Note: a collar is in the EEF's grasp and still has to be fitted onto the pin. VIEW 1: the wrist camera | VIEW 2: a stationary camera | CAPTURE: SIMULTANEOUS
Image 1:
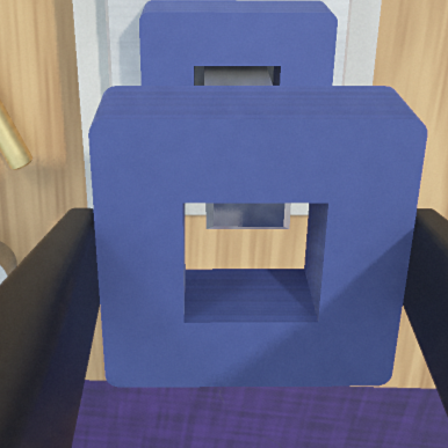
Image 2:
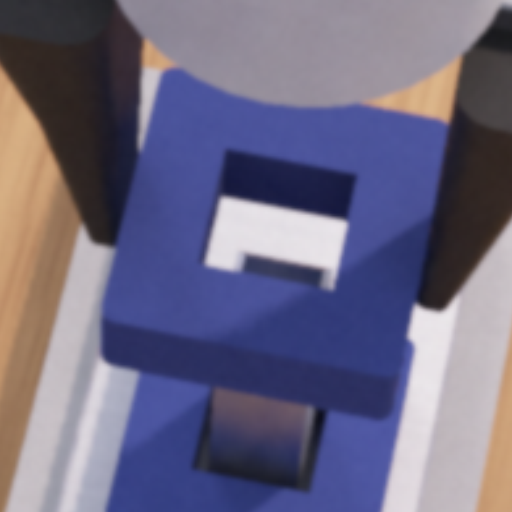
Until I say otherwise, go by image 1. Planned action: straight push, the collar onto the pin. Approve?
Yes. It's lined up and straight, so guide it straight on.
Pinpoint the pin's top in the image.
(249, 195)
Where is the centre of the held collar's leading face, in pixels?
(246, 216)
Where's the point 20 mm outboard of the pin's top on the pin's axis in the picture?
(257, 251)
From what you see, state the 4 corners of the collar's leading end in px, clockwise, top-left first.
(101, 85), (399, 85), (369, 327), (115, 328)
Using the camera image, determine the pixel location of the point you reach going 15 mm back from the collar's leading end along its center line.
(253, 263)
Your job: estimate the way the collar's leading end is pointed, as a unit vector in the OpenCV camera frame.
[-0.01, -0.41, 0.91]
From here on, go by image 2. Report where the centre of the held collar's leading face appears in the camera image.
(272, 266)
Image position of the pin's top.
(276, 296)
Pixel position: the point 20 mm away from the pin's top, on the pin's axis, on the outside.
(282, 237)
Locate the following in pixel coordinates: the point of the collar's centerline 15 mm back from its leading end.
(278, 220)
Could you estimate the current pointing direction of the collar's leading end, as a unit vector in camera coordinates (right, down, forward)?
[-0.02, 0.43, 0.90]
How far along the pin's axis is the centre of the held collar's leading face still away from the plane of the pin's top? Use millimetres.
9 mm
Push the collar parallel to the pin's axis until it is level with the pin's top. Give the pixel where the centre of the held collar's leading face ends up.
(270, 293)
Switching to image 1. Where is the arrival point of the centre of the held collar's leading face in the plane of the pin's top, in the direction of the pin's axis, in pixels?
(243, 192)
